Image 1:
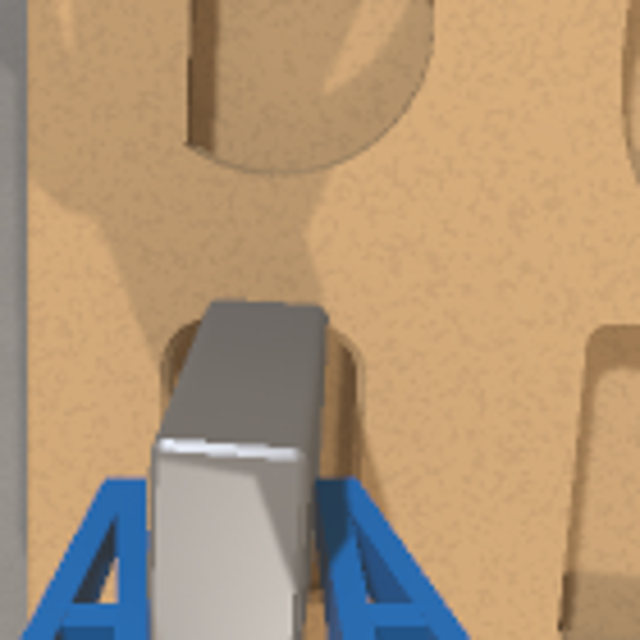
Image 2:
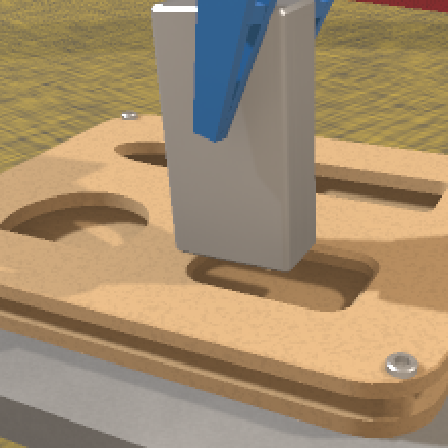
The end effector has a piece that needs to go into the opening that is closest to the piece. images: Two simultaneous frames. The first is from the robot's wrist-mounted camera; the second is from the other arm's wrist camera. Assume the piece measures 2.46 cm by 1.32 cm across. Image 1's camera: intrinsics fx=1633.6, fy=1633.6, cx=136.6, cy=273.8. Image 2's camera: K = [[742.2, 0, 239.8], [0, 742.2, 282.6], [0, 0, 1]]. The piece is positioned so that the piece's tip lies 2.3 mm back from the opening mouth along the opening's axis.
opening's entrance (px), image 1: [258, 465]
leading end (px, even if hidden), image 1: [263, 406]
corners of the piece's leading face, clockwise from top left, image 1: [213, 302], [322, 309], [311, 508], [206, 499]
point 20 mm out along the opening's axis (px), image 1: [243, 540]
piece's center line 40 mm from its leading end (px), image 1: [229, 557]
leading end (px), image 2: [245, 248]
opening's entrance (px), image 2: [282, 267]
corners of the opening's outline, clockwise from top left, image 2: [181, 275], [233, 230], [381, 259], [342, 313]
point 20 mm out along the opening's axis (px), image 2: [281, 168]
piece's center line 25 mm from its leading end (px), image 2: [238, 122]
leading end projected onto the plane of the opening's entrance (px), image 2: [245, 258]
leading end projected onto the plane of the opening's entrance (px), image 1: [264, 399]
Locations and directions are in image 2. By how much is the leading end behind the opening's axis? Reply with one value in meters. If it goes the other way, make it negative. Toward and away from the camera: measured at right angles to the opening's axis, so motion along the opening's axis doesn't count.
+0.0038
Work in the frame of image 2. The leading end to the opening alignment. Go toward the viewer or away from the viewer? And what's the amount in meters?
toward, 0.0038 m
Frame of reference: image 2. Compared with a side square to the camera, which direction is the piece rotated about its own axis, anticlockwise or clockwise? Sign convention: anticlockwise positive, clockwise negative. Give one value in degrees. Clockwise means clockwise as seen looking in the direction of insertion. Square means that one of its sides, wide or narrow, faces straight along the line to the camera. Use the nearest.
-29
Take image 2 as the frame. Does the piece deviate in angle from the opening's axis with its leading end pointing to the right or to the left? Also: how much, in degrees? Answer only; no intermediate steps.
right, 1 degree
